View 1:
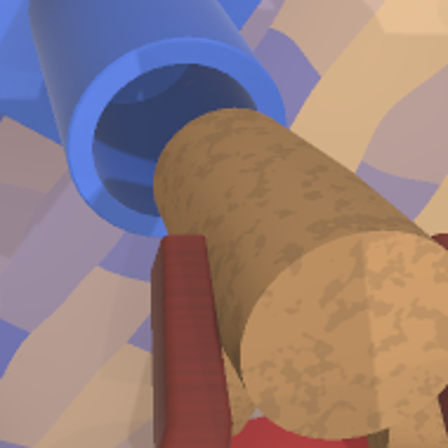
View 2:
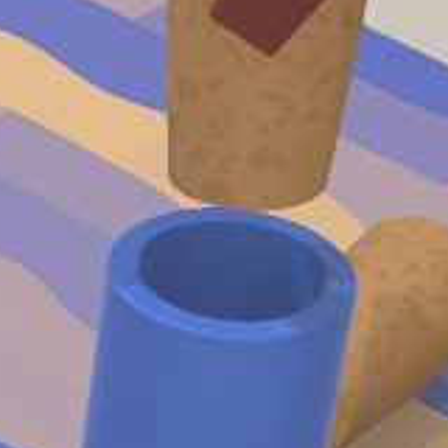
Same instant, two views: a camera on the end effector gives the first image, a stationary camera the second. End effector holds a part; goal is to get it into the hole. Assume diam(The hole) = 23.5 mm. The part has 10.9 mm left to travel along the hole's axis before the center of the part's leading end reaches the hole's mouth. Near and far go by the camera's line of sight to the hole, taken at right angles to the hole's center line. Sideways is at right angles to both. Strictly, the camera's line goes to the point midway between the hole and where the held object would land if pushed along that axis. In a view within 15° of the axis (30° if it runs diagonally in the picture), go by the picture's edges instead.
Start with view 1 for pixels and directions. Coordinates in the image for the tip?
[224, 176]

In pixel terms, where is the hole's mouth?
[176, 142]

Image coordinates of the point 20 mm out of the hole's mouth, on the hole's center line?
[207, 208]

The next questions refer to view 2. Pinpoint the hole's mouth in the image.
[232, 270]

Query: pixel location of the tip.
[247, 177]

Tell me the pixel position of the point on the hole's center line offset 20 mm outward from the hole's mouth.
[254, 129]

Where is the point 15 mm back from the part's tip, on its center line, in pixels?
[259, 64]

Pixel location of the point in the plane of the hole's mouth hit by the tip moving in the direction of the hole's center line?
[235, 252]

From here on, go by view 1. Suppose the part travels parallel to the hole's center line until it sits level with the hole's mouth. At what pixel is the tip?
[206, 142]

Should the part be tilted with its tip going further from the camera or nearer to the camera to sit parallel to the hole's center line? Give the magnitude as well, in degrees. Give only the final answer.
0°

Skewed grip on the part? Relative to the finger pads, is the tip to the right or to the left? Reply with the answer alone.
left

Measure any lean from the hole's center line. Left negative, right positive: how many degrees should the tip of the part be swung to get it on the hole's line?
6°

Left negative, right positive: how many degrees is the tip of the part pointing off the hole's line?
-6°

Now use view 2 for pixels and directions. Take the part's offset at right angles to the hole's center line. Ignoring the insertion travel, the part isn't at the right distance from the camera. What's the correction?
Bring it closer to the camera.

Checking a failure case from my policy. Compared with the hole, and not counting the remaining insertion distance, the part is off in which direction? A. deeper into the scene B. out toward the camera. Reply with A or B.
A
